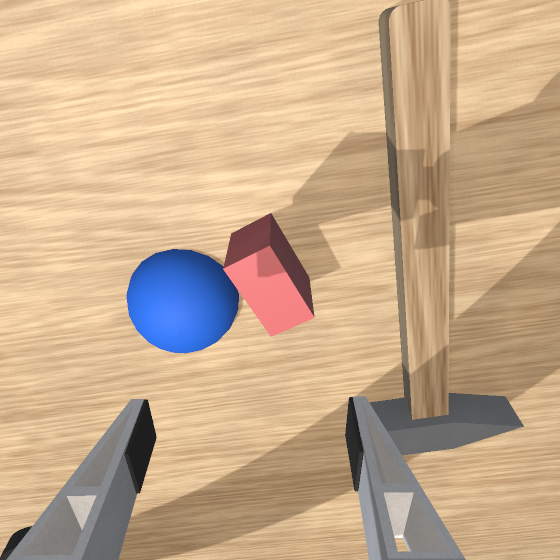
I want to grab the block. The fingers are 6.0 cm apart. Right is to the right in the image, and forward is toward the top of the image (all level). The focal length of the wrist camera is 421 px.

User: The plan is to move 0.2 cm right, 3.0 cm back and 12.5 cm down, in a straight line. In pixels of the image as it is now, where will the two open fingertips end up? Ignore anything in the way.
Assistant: [217, 288] and [316, 287]

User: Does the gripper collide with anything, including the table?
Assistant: Yes.
